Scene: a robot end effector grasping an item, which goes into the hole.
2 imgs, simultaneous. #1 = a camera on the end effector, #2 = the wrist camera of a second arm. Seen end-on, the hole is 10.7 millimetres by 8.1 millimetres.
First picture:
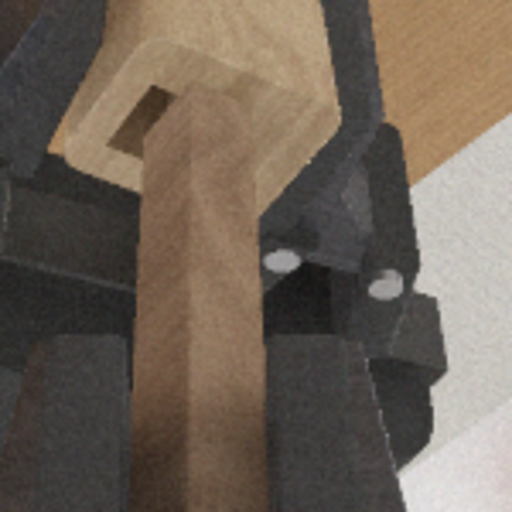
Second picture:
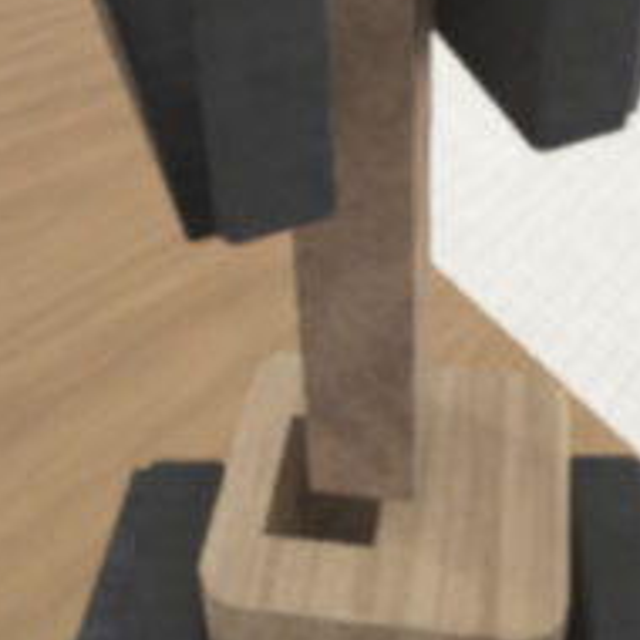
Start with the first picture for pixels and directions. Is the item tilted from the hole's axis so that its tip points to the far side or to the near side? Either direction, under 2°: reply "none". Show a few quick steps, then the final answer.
Tip at (197, 119)
30 mm back along its center line: (197, 366)
If it were straight, that would be at (205, 361)
The difference has a component of 4.7 px to the far side
At about 6.65 px/mm, that's 4.7 / 6.65 = 0.7 mm
Its rear end leans asin(0.7 / 30) = 1° that way, so its tip points to the near side
=> none

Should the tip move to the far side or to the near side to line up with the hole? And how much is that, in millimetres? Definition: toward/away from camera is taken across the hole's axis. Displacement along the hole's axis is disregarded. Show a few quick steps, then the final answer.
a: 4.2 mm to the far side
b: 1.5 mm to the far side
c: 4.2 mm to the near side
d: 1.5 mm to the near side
The first picture: tip at (197, 119), hole at (160, 128)
The second picture: tip at (373, 440), hole at (330, 477)
Let g be the gap along the axis, d the offset away from the first picture's camera, and s the offset to the right in the first picture
s ≈ 4.1 mm
In the first picture it looks -0.9 mm out along the axis: 0.71 g + 0.7 d - 0.01 s = -0.9
In the second picture it looks 2.4 mm out along the axis: 0.61 g - 0.75 d + 0.26 s = 2.4
Solving: g = 0.3 mm, d = -1.5 mm
=> b

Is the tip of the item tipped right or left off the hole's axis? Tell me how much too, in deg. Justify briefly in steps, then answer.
Tip at (197, 119)
30 mm back along its center line: (197, 366)
If it were straight, that would be at (205, 361)
The difference has a component of 8.3 px left
At about 11.19 px/mm, that's 8.3 / 11.19 = 0.7 mm
Its rear end leans asin(0.7 / 30) = 1° that way, so its tip points right
=> right, 1°

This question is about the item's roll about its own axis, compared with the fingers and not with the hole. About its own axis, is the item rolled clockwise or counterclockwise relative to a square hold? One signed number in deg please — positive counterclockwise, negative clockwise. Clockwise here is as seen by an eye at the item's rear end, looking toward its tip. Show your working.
Across its tip, its midline runs from (166, 107) to (226, 131)
Square in the fingers, that would run from (162, 119) to (231, 119)
So it's rolled about 31° clockwise
=> -31
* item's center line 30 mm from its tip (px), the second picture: (363, 135)
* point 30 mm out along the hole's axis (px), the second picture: (318, 159)
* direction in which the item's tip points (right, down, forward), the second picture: [0.01, 0.84, 0.55]
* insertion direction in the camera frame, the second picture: [0.00, 0.85, 0.52]
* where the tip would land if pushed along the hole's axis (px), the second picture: (373, 443)
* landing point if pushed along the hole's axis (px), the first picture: (197, 117)

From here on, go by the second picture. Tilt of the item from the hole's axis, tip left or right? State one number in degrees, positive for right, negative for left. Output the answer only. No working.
1
